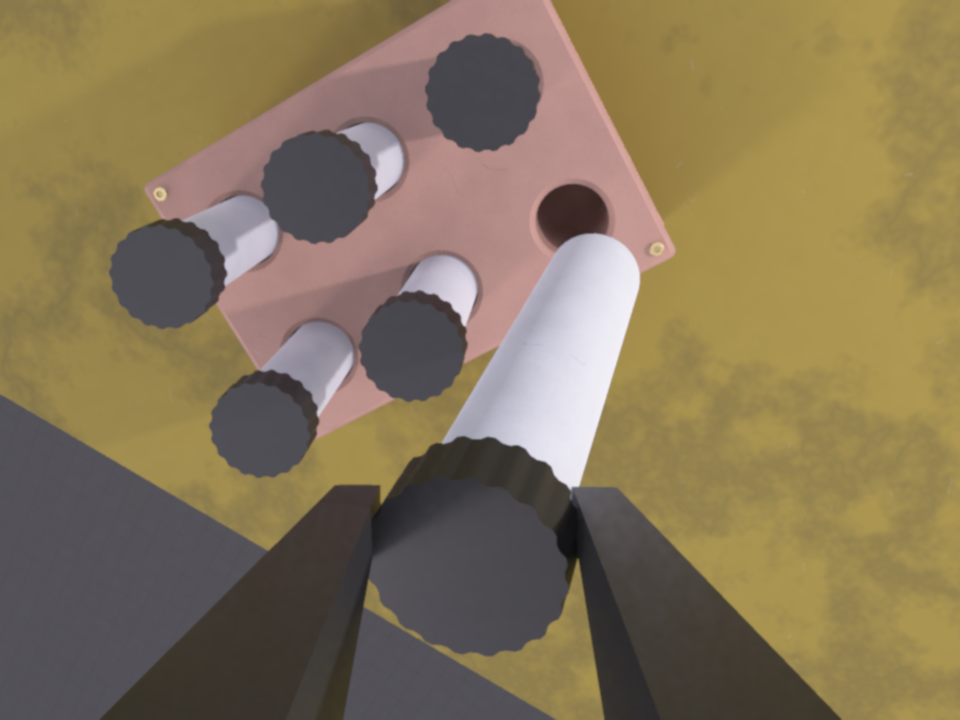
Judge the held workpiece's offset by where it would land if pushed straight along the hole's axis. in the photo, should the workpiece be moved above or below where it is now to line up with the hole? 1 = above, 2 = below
1

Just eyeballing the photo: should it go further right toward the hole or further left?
It should go further left.

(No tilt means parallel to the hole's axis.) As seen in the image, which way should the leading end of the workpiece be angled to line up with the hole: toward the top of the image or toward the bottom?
bottom

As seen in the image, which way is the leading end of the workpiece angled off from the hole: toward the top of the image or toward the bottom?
top

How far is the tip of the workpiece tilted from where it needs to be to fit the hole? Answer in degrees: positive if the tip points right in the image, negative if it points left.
+9°

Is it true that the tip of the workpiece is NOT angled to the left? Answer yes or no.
yes
